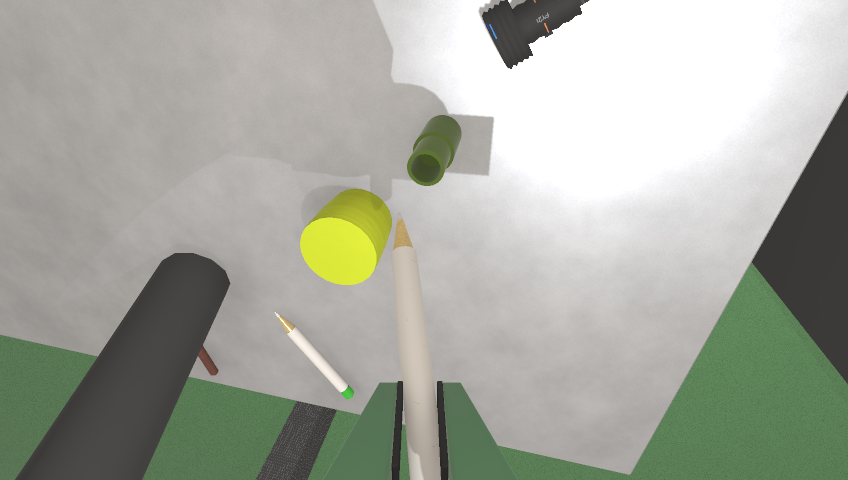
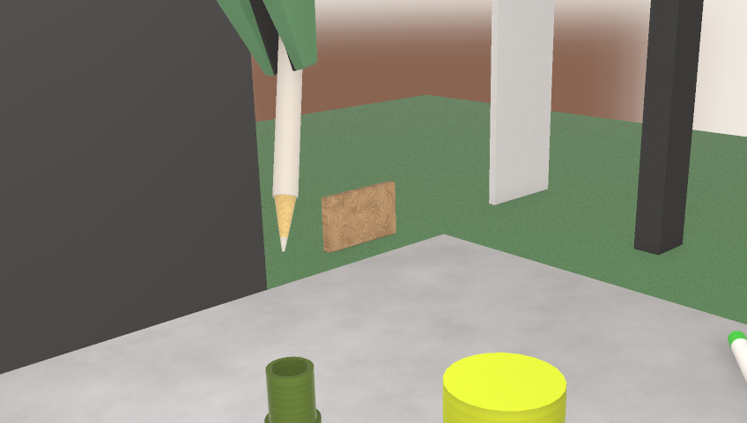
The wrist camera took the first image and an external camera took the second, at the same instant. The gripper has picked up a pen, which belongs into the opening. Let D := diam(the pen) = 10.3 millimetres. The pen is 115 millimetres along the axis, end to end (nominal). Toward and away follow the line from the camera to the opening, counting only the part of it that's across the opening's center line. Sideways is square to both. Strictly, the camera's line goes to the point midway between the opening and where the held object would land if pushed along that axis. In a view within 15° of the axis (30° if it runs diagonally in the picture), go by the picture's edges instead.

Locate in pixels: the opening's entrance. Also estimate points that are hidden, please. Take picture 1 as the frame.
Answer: (425, 168)
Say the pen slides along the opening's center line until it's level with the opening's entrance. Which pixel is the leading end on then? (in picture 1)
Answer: (422, 166)
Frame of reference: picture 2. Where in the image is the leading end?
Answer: (283, 251)
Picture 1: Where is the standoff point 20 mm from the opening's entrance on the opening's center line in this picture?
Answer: (417, 184)
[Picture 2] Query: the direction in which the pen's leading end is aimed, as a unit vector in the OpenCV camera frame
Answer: [-0.02, 0.98, -0.17]
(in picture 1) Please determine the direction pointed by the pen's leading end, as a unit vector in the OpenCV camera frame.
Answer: [-0.11, -0.78, 0.62]
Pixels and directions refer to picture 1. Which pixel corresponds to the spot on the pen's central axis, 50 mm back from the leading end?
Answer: (410, 316)
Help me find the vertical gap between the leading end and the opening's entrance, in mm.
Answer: 52 mm
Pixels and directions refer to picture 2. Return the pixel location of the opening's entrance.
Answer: (289, 367)
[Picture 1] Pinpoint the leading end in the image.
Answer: (399, 212)
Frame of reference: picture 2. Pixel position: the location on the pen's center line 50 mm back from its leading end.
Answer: (287, 130)
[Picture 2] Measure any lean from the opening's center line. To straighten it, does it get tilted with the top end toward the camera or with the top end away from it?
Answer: Top toward
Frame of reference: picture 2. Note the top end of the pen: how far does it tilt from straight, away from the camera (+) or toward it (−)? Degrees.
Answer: 27°
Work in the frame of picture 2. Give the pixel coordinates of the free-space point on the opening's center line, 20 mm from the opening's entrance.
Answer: (286, 323)
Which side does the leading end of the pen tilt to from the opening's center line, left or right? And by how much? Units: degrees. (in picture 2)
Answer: left, 6°
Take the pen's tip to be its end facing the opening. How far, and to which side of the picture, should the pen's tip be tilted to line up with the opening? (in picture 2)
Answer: 6° to the right
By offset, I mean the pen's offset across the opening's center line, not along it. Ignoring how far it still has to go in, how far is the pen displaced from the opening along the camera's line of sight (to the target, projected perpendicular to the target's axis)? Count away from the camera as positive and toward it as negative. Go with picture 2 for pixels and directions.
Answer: -2 mm
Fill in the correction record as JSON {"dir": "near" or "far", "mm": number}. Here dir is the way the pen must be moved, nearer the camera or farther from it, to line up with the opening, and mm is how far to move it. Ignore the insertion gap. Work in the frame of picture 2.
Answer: {"dir": "far", "mm": 2}
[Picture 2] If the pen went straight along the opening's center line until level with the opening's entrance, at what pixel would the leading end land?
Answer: (290, 369)
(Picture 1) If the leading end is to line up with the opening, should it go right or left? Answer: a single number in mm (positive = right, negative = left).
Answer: 2
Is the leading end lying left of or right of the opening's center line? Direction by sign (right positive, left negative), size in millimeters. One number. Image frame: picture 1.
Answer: -2
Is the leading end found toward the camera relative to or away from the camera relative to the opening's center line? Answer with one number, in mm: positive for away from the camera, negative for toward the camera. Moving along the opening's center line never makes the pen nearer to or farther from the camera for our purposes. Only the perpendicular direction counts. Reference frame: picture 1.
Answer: 0
